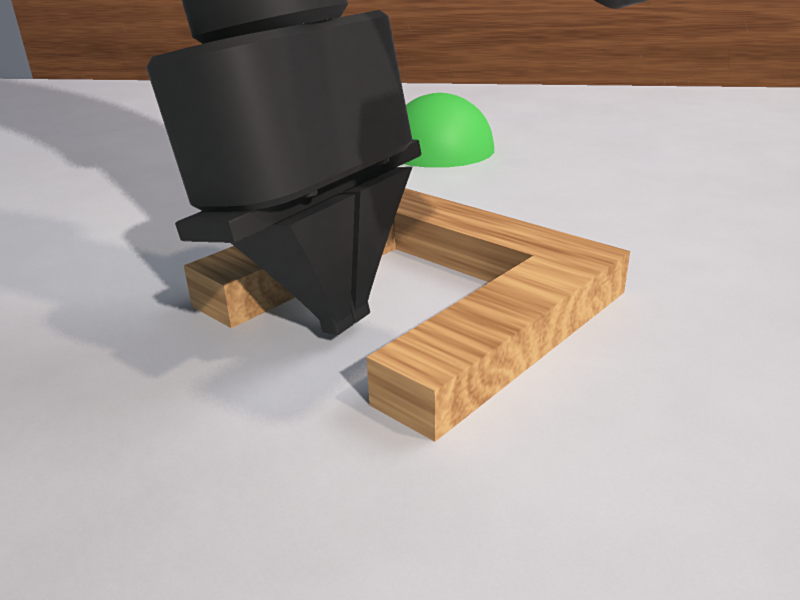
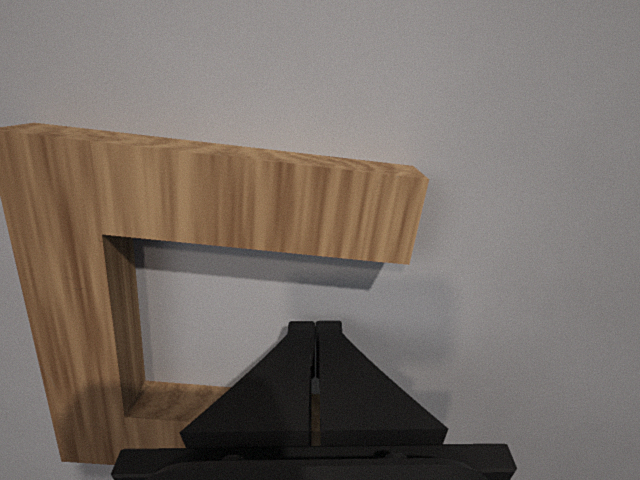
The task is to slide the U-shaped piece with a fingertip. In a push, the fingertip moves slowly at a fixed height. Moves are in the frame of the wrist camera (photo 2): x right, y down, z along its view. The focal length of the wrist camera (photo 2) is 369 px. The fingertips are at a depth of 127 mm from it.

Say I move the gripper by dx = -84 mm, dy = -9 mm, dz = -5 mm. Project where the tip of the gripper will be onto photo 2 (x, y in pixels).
(61, 303)

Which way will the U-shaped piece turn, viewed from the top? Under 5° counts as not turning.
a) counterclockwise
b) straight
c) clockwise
b

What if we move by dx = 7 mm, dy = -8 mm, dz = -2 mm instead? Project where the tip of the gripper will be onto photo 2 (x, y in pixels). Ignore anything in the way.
(334, 303)
